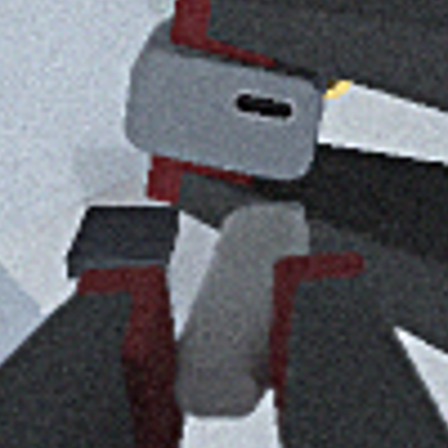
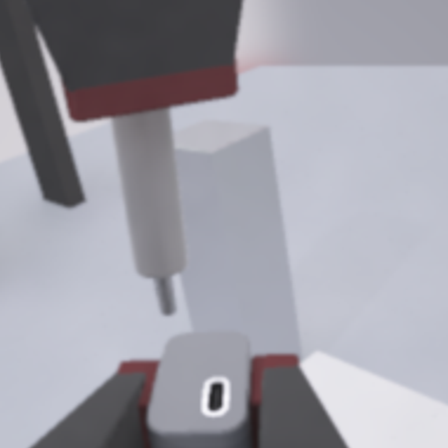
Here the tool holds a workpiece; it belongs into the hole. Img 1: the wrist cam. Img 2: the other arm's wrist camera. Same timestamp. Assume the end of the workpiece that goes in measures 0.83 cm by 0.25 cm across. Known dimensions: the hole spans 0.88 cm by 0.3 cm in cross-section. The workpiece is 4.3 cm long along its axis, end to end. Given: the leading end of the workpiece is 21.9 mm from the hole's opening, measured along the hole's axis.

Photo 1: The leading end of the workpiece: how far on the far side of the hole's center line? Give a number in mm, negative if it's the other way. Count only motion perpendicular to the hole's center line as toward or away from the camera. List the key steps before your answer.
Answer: Photo 1: leading end at [274, 209], hole at [263, 106]
Photo 2: leading end at [166, 304], hole at [216, 396]
Let g be the gap along the axis, d the offset away from photo 1's camera, and s the offset to the right in photo 1
s ≈ 4.4 mm
In photo 1 it looks 13.2 mm out along the axis: 0.39 g + 0.92 d - 0.03 s = 13.2
In photo 2 it looks 14.8 mm out along the axis: 0.78 g + 0.1 d - 0.62 s = 14.8
Solving: g = 21.8 mm, d = 5.3 mm
Final answer: 5.3

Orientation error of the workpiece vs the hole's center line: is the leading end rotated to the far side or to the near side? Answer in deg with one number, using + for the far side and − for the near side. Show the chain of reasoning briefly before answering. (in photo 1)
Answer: If it were straight, the workpiece would be seen about 27° from end-on
It's seen about 27° from end-on
Its rear end leans 27 - 27 = 0°
Final answer: 0

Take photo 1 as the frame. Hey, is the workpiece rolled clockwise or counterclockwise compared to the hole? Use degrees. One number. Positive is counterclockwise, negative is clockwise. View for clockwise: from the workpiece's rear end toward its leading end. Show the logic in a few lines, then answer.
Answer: Across its leading end, its midline runs from [244, 210] to [304, 208]
Matched to the hole, that would run from [244, 202] to [303, 216]
So it's rolled about 16° counterclockwise
Final answer: 16

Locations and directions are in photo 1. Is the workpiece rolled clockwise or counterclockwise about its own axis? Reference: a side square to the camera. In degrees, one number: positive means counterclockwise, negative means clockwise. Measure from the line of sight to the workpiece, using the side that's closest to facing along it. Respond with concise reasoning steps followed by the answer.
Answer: Across its leading end, its midline runs from [244, 210] to [304, 208]
Square to the camera, that would run from [245, 200] to [302, 218]
So it's rolled about 21° counterclockwise
Final answer: 21

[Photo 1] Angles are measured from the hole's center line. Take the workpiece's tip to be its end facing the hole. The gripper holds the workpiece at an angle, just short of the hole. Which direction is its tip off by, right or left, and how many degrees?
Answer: Right, 3 degrees

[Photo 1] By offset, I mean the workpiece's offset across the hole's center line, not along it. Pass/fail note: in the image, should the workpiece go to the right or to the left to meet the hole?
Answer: To the left
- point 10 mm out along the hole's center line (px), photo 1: [257, 133]
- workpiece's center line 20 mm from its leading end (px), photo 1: [251, 282]
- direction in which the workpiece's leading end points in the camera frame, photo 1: [0.18, -0.35, 0.92]
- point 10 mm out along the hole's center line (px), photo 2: [210, 349]
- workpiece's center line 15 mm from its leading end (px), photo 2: [153, 213]
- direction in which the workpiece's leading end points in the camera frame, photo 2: [0.09, 0.91, 0.40]
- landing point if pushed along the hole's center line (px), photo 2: [183, 414]
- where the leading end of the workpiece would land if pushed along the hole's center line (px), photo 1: [286, 144]
